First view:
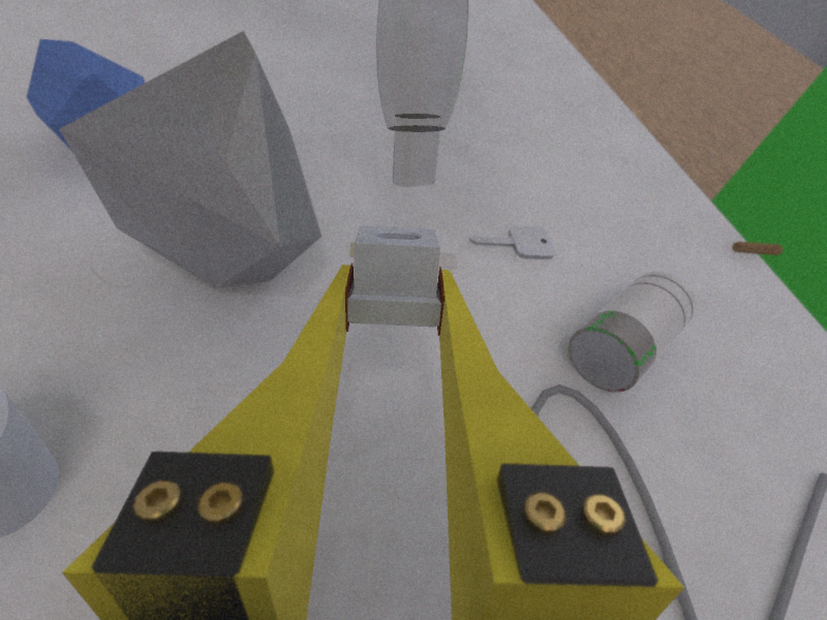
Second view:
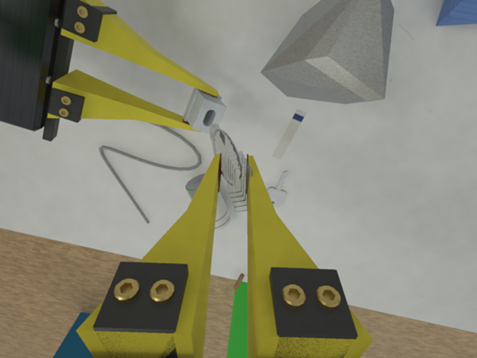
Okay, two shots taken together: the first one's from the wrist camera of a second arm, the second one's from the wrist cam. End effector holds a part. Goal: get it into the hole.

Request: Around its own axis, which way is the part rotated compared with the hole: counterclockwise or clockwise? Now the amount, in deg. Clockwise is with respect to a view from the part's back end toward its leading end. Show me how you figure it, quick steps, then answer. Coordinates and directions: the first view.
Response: Across its leading end, its midline runs from (394, 184) to (432, 181)
Matched to the hole, that would run from (393, 181) to (434, 183)
So it's rolled about 25° counterclockwise
=> 25° counterclockwise

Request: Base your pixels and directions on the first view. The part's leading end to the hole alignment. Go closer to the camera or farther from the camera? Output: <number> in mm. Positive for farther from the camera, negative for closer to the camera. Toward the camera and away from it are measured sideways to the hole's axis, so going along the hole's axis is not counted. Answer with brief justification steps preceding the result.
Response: The first view: leading end at (414, 182), hole at (397, 235)
The second view: leading end at (214, 132), hole at (209, 118)
Let g be the gap along the axis, d the offset away from the first view's camera, and s the offset to the right in the first view
s ≈ 3.7 mm
In the first view it looks 14.3 mm out along the axis: 0.96 g + 0.26 d = 14.3
In the second view it looks 9.1 mm out along the axis: 0.48 g + 0.74 d + 0.47 s = 9.1
Solving: g = 14.8 mm, d = 0.3 mm
=> -0.3

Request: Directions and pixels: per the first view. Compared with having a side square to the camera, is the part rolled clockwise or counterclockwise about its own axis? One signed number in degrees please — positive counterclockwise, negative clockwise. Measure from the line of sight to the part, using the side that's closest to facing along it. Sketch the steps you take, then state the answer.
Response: Across its leading end, its midline runs from (394, 184) to (432, 181)
Square to the camera, that would run from (393, 181) to (434, 184)
So it's rolled about 26° counterclockwise
=> 26

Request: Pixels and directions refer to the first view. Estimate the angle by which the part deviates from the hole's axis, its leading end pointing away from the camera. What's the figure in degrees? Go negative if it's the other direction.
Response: 7
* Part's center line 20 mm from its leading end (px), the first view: (418, 103)
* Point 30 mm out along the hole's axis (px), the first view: (403, 121)
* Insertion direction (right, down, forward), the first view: [-0.06, 0.91, 0.41]
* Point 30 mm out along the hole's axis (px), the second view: (223, 137)
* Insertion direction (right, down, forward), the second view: [-0.37, -0.57, 0.74]
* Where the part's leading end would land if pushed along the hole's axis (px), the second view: (208, 123)
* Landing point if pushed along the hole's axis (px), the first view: (410, 235)
